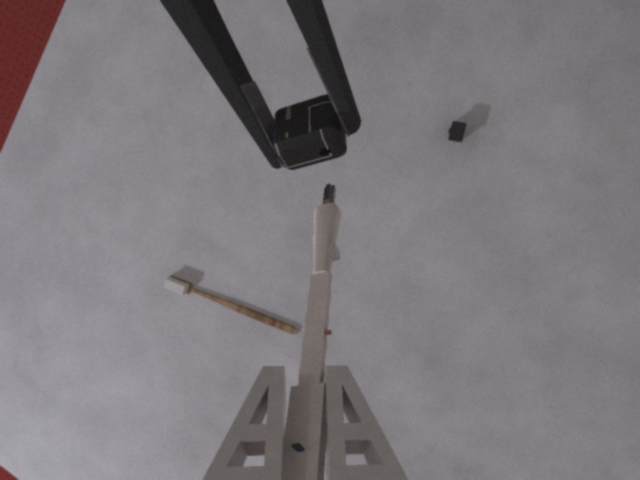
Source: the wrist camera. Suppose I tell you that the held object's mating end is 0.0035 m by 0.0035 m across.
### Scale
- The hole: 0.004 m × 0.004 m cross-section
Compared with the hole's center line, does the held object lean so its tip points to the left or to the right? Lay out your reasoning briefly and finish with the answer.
Tip at [330, 187]
50 mm back along its center line: [317, 314]
If it were straight, that would be at [335, 330]
The difference has a component of 17.1 px to the left
At about 3.84 px/mm, that's 17.1 / 3.84 = 4.5 mm
Its rear end leans asin(4.5 / 50) = 5° that way, so its tip points to the right
=> right

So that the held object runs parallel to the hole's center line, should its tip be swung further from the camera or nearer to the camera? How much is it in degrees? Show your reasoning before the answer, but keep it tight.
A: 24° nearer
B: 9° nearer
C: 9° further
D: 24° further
If it were straight, the held object would be seen about 49° from end-on
It's seen about 40° from end-on
Its rear end leans 49 - 40 = 9° nearer to the camera, so its tip points further from the camera
=> B
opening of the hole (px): [324, 152]
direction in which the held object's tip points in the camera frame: [0.08, -0.72, 0.69]
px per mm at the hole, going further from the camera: 2.1
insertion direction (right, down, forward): [-0.02, -0.83, 0.56]

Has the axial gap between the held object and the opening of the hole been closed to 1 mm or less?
no
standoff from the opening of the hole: 15.1 mm
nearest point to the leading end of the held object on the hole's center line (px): [325, 185]
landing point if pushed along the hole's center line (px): [329, 154]
